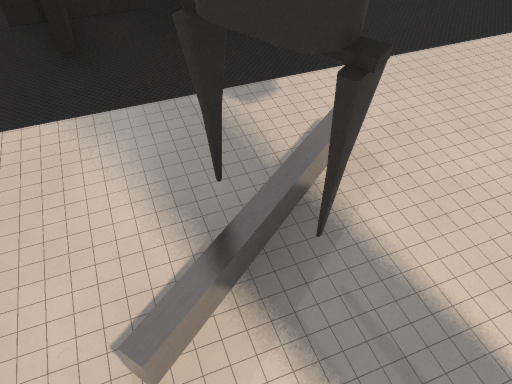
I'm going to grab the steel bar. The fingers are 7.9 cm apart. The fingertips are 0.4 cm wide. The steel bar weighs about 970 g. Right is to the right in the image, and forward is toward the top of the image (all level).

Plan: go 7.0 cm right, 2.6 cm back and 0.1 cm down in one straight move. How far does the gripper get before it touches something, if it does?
About 3.4 cm
